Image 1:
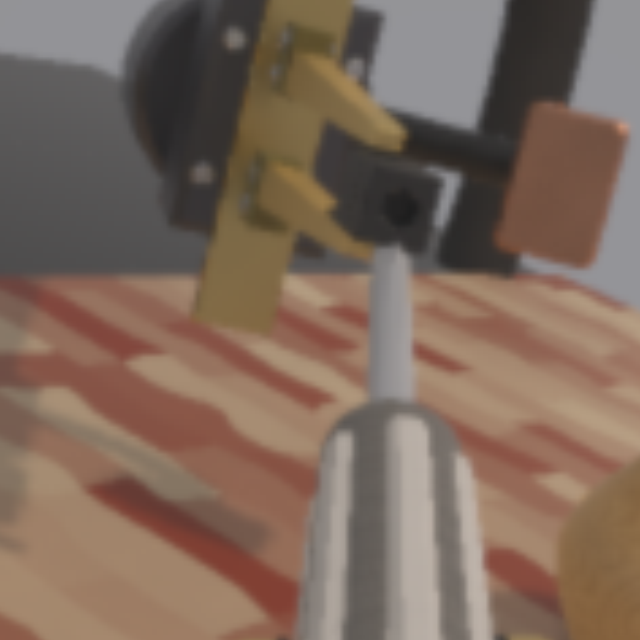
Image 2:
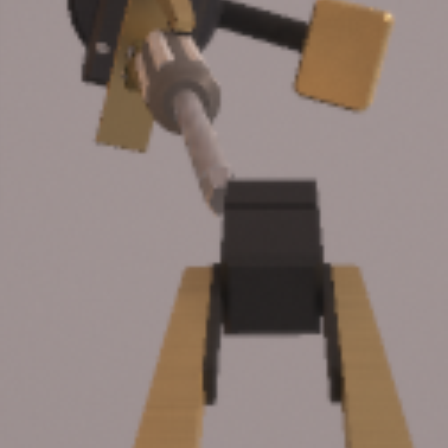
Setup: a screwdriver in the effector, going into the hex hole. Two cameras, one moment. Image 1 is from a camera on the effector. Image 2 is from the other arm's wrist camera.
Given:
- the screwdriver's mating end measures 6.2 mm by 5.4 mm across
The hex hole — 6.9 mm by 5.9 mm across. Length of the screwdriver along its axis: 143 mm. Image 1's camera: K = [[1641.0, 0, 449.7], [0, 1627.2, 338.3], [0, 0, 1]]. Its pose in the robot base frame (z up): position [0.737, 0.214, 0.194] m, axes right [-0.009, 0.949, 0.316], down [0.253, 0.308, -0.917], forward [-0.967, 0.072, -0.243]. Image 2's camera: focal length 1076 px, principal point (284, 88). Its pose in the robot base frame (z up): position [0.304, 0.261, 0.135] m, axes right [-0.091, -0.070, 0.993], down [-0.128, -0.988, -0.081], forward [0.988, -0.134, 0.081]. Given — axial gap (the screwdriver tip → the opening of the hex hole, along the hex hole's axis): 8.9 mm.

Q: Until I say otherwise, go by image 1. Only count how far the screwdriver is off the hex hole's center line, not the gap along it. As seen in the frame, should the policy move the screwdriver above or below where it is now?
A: Above
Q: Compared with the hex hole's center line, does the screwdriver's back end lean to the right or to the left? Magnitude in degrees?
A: 12° left
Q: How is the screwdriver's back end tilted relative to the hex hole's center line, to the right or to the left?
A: left
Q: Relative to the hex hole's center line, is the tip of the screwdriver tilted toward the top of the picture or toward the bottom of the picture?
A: up
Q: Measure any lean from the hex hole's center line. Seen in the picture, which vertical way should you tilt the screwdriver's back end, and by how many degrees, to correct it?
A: Up, 6°
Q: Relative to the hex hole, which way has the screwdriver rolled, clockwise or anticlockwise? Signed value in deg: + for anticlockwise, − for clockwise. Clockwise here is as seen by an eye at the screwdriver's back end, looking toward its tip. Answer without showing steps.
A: -5
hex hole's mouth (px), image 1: (400, 210)
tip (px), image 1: (389, 261)
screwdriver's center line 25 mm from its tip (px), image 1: (390, 311)
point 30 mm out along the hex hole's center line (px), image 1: (443, 242)
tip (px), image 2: (224, 200)
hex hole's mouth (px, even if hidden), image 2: (271, 215)
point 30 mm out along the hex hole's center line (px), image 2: (270, 137)
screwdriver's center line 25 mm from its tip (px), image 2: (208, 160)
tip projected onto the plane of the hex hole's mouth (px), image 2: (222, 226)
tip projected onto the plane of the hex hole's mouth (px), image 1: (379, 251)
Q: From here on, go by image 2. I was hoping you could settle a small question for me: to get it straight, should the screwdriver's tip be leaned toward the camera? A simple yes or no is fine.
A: No
